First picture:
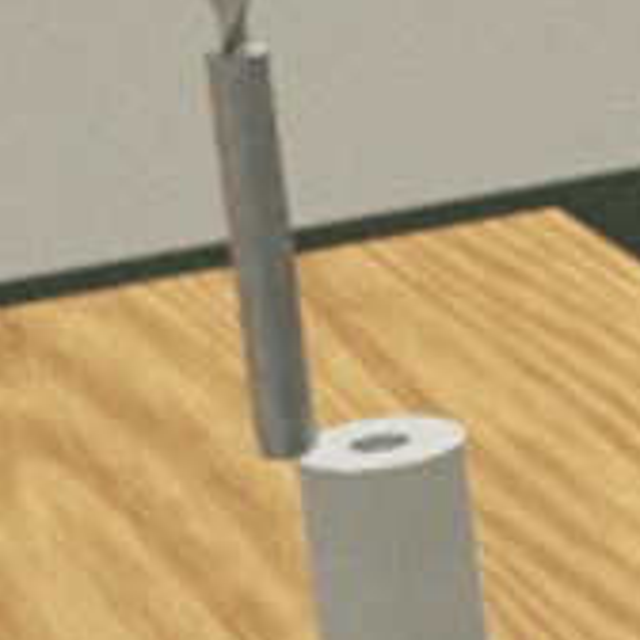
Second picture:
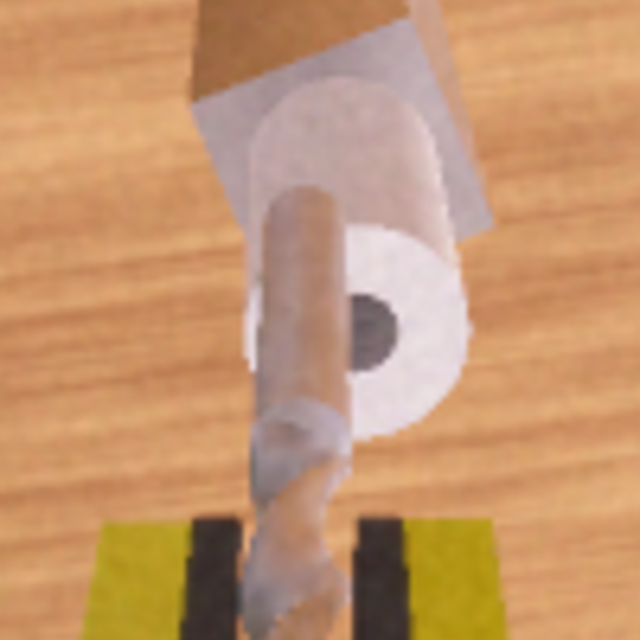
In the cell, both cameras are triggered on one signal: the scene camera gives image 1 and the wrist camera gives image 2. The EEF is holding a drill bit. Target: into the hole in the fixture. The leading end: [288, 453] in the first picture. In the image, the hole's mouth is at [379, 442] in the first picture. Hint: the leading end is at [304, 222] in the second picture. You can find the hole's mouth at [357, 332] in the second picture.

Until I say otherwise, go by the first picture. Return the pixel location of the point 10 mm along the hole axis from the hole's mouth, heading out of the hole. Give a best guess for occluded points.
[364, 322]
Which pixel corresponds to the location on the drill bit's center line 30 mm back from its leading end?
[240, 84]
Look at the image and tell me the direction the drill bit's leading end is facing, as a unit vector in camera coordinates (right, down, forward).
[0.10, 0.96, 0.28]
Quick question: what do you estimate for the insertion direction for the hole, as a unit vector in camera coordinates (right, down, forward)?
[0.10, 0.96, 0.26]
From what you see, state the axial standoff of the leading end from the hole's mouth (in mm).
1.2 mm
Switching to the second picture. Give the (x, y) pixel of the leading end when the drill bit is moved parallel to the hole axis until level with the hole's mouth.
[304, 215]
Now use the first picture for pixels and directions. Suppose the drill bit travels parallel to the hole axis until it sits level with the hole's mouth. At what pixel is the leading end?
[290, 468]
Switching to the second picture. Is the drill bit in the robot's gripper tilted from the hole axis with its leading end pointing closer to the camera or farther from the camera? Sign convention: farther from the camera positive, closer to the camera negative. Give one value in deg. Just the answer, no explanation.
0
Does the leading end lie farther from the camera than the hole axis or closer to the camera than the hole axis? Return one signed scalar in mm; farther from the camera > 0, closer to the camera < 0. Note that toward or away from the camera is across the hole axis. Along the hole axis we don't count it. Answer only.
-7.7
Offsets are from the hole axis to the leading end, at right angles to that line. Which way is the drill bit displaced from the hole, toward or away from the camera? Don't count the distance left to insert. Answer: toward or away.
toward
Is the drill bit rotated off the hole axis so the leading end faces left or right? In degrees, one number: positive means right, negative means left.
1
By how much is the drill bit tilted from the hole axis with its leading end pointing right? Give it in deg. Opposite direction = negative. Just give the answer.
1
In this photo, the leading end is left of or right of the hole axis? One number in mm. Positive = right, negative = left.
-2.7
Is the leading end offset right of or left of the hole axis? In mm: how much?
Left, 2.7 mm
